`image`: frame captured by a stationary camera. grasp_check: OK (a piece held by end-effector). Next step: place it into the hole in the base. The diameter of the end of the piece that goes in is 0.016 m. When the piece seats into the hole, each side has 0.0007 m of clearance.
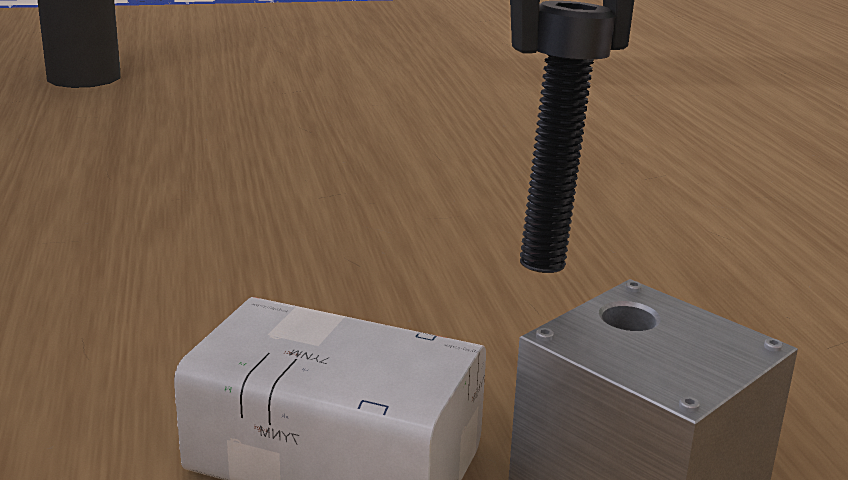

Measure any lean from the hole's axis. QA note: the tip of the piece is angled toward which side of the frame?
Left

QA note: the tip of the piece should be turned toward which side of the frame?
Right

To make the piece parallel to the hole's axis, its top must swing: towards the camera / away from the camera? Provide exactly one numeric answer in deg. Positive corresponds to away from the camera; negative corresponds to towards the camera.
-5

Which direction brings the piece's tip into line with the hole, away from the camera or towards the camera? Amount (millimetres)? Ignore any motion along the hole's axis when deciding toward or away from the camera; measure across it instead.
Towards, 17.5 mm

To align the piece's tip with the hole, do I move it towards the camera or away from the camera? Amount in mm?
Towards, 17.5 mm
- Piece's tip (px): [542, 264]
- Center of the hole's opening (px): [629, 315]
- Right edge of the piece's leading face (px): [563, 267]
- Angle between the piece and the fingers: 5 deg
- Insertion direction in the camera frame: [-0.03, 0.90, 0.43]
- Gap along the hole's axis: 6.3 mm
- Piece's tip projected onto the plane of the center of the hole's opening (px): [540, 281]
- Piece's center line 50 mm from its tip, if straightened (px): [554, 124]
